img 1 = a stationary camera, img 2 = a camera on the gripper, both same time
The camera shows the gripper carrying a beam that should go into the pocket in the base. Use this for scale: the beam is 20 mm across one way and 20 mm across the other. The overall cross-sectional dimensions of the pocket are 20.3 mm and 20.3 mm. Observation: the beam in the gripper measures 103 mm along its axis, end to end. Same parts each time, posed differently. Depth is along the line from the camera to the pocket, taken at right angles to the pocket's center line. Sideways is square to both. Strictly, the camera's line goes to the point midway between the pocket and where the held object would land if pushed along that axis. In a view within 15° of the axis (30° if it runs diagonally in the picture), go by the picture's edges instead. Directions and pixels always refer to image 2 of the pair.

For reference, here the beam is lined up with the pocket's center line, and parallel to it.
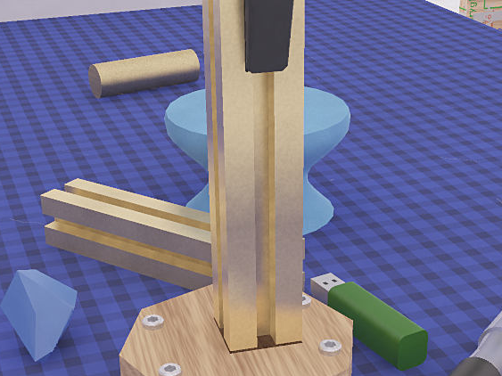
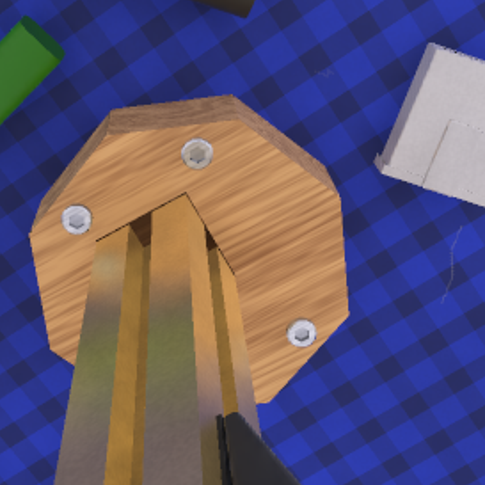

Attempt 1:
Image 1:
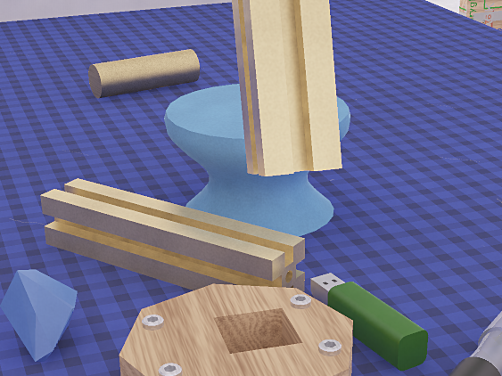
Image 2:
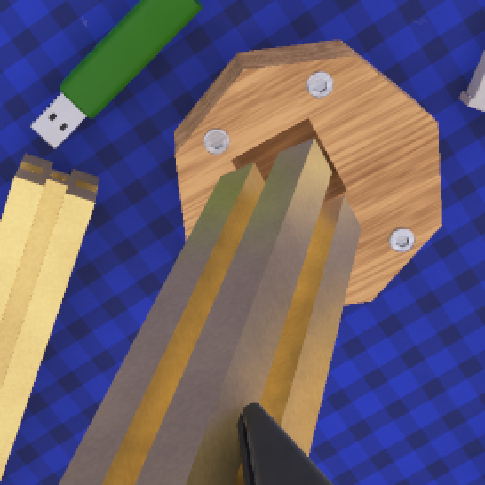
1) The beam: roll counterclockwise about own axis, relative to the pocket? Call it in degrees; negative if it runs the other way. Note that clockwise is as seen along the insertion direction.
-1
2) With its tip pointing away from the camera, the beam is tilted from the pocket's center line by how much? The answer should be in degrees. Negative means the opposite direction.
-3
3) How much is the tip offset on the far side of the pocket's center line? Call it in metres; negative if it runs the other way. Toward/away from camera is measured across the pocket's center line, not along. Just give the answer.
-0.0104
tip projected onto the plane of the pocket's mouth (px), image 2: (267, 138)
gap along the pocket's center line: 0.0459 m

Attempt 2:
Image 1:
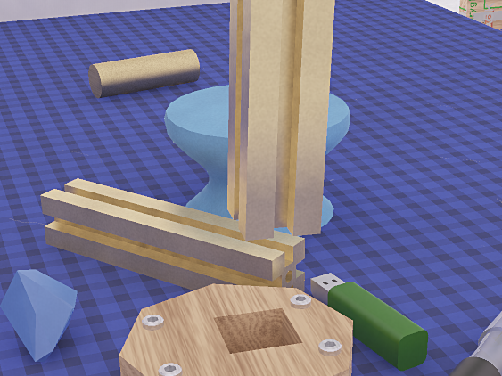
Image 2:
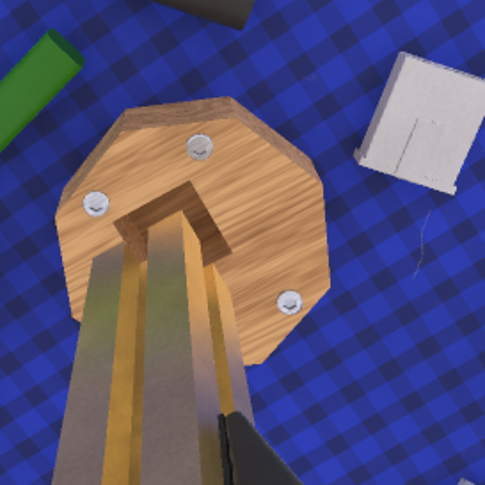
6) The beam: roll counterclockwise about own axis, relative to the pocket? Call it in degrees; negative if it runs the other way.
0
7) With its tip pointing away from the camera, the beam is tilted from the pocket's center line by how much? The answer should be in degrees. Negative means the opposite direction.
2
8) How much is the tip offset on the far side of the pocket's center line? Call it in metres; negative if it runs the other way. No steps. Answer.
-0.0042
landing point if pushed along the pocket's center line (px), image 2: (162, 220)
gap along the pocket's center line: 0.0325 m

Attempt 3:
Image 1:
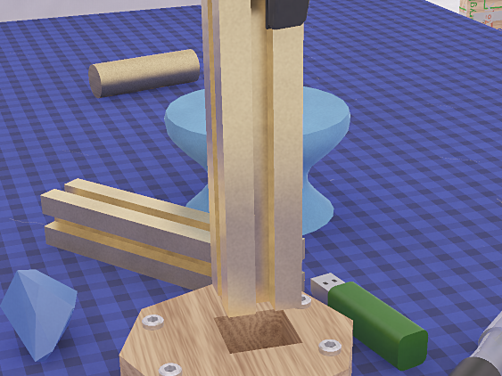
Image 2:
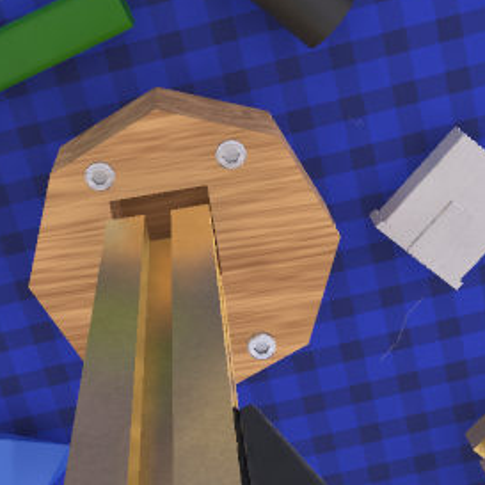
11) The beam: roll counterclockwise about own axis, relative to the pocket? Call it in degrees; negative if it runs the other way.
0
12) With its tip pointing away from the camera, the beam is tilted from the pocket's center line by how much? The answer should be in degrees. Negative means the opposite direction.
0
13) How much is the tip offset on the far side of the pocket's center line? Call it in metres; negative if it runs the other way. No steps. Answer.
0.0002
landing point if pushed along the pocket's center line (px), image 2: (166, 239)
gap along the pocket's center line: 0.0110 m

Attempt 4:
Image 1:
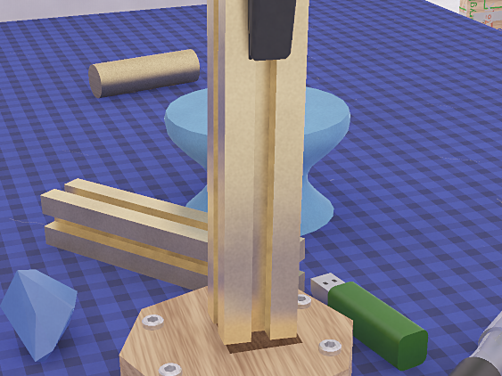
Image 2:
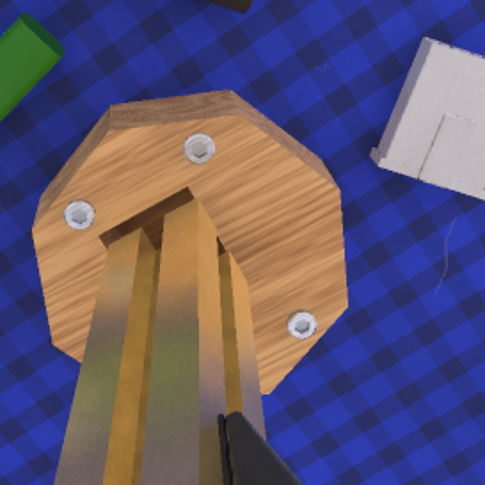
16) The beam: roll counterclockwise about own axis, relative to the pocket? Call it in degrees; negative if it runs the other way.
0
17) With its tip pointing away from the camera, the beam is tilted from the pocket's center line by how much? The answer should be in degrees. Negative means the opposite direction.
1
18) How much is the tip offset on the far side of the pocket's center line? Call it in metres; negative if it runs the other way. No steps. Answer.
0.0013
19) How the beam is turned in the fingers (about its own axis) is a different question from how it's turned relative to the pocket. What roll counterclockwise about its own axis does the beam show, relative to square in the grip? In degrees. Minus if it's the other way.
0
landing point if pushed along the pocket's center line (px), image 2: (177, 257)
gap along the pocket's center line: 0.0027 m
